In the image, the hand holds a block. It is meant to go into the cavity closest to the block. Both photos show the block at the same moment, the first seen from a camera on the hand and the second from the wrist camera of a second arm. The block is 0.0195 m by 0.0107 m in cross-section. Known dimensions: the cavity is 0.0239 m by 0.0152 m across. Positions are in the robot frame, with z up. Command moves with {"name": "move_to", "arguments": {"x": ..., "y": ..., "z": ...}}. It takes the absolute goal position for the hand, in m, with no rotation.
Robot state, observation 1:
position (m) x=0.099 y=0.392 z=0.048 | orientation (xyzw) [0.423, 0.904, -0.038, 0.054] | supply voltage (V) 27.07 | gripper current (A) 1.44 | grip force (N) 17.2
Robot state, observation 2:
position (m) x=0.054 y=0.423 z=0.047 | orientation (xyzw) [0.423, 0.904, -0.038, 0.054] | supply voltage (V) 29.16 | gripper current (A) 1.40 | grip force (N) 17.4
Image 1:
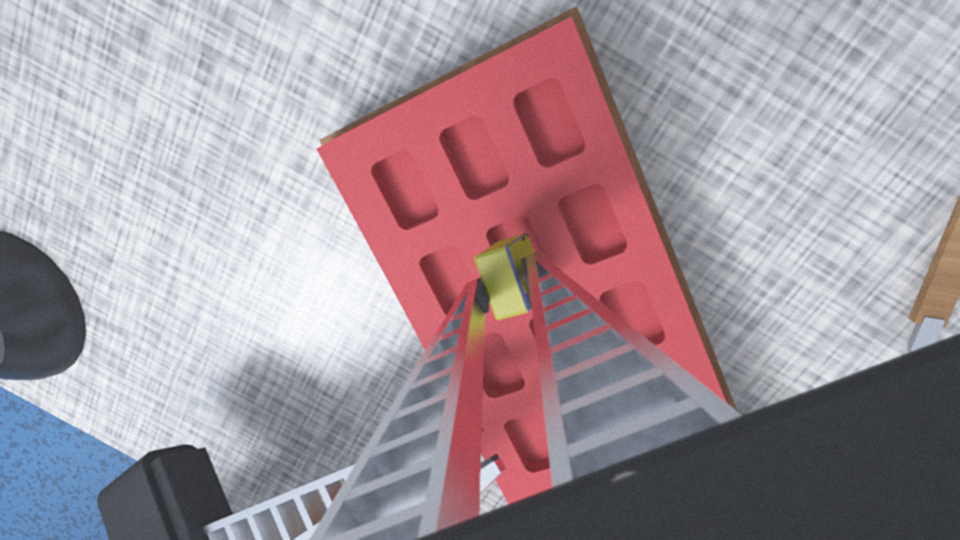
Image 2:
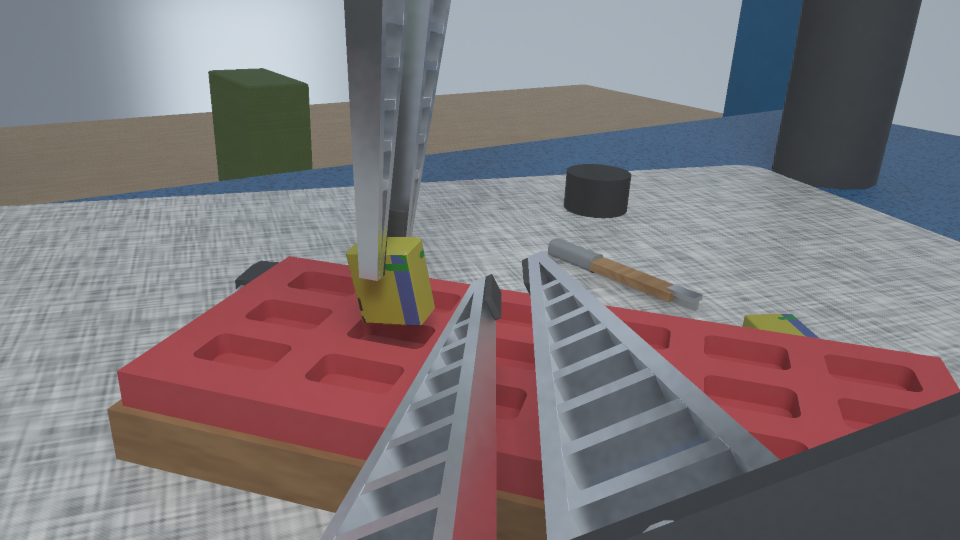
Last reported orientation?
[0.423, 0.904, -0.038, 0.054]
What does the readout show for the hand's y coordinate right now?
0.423 m
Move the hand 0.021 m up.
{"name": "move_to", "arguments": {"x": 0.054, "y": 0.423, "z": 0.068}}
